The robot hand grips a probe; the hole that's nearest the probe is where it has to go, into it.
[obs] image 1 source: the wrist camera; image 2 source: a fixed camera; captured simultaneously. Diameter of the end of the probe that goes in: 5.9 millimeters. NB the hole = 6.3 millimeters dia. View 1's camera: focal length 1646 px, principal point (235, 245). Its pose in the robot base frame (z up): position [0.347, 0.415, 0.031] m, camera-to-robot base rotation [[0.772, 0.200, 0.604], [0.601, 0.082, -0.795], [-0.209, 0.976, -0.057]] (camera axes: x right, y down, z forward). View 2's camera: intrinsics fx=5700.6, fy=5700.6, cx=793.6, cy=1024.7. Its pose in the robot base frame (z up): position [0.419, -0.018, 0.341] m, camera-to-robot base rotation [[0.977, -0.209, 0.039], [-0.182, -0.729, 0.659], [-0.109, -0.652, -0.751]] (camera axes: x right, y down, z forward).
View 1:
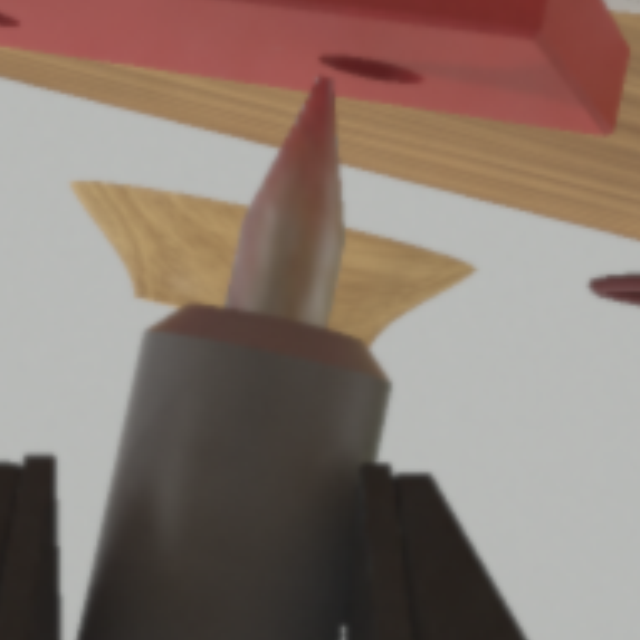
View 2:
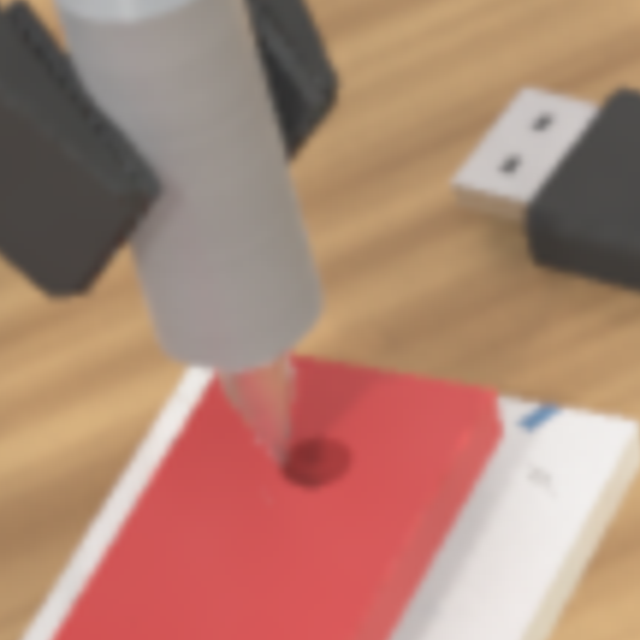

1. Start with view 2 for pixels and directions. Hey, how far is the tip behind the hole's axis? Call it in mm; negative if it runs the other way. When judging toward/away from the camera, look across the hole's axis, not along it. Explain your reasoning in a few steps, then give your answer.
View 2: tip at (281, 461), hole at (316, 462)
View 1: tip at (325, 78), hole at (371, 69)
Let g be the gap along the axis, d the offset away from view 2's camera, and s the offset to the right in view 2
s ≈ -2.8 mm
In view 2 it looks 0.7 mm out along the axis: 0.74 g + 0.67 d = 0.7
In view 1 it looks 1.0 mm out along the axis: 0.98 g - 0.14 d + 0.11 s = 1.0
Solving: g = 1.3 mm, d = -0.4 mm
=> -0.4
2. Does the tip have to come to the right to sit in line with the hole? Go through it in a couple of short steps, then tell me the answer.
Tip at (281, 461), hole at (316, 462)
Gap along the axis ≈ 1.3 mm
Pushed straight in, it lands at (284, 472)
Its miss has a component of 33.3 px to the left
Scale that way ≈ 11.84 px/mm
Offset = 33.3 / 11.84 = 2.8 mm
=> Yes
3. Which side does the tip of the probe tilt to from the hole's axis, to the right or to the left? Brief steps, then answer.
Tip at (281, 461)
30 mm back along its center line: (201, 183)
If it were straight, that would be at (215, 191)
The difference has a component of 12.1 px to the left
At about 12.44 px/mm, that's 12.1 / 12.44 = 1.0 mm
Its tail end leans asin(1.0 / 30) = 2° that way, so its tip points to the right
=> Right
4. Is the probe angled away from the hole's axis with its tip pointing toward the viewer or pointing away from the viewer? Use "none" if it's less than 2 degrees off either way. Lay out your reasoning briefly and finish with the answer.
Tip at (281, 461)
30 mm back along its center line: (201, 183)
If it were straight, that would be at (215, 191)
The difference has a component of 11.6 px away from the viewer
At about 7.97 px/mm, that's 11.6 / 7.97 = 1.5 mm
Its tail end leans asin(1.5 / 30) = 3° that way, so its tip points toward the viewer
=> Toward
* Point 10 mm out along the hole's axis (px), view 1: (335, 237)
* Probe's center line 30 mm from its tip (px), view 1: (216, 600)
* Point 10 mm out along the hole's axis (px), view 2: (295, 375)
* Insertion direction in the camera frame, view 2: [0.11, 0.65, 0.75]
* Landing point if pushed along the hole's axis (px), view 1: (330, 56)
